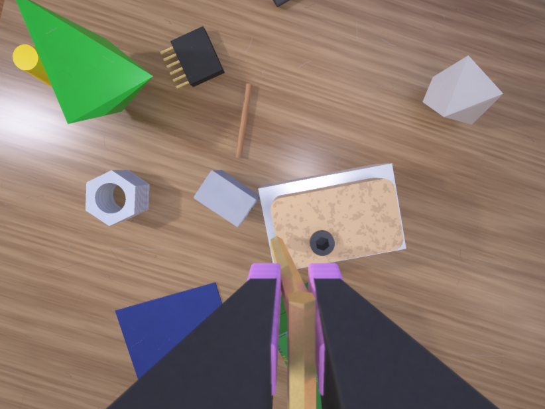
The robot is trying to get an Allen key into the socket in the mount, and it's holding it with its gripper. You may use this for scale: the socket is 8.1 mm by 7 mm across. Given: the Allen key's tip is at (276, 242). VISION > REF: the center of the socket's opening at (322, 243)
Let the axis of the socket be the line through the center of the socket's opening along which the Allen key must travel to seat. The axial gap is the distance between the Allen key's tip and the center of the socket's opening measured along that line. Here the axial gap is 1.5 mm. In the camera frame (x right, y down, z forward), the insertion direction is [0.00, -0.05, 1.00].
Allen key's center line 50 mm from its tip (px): (287, 274)
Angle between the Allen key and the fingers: 14°
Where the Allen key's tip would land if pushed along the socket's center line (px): (276, 241)
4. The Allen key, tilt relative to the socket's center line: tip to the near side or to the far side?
Far side
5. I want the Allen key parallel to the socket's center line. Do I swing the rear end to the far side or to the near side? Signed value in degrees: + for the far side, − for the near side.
4
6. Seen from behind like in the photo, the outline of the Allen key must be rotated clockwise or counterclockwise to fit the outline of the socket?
counterclockwise
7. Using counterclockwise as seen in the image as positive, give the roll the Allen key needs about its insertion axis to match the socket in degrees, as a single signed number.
11
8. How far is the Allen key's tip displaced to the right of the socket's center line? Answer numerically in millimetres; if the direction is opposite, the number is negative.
-25.1
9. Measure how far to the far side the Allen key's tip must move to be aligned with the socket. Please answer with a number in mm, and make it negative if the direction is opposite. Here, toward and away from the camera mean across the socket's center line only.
4.6
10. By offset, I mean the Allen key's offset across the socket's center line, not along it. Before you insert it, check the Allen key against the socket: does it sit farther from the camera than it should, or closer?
Closer
